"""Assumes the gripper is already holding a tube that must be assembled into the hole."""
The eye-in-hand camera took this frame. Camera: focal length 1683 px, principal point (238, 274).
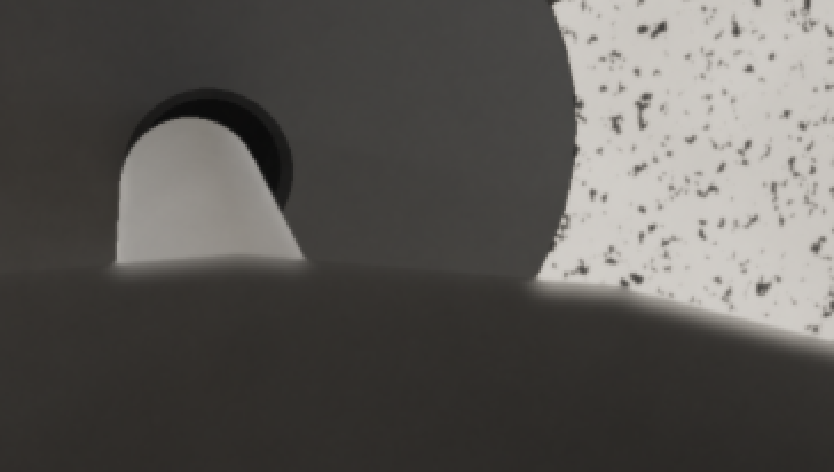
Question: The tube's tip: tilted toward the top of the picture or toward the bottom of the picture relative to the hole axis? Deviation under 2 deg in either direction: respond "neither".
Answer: down
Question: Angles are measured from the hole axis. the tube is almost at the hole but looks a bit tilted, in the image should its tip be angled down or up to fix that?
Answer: its tip should be angled up.
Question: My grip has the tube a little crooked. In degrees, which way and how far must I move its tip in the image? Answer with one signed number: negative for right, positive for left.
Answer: -2°
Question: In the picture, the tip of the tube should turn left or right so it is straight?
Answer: right
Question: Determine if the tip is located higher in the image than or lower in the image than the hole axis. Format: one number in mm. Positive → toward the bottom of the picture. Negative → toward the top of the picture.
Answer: 1.1
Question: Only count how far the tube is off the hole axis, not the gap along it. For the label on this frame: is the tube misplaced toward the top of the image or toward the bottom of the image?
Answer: Bottom
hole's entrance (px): (208, 172)
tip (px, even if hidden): (189, 185)
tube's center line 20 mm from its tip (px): (196, 215)
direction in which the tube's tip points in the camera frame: [-0.06, -0.20, 0.98]
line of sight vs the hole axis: 14 deg
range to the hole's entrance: 18.5 cm
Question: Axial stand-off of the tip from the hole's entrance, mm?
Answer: Hard to tell when looking along the axis: probably 0 to 5 mm. A side view would help.
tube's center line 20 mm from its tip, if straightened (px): (188, 236)
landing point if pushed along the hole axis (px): (189, 182)
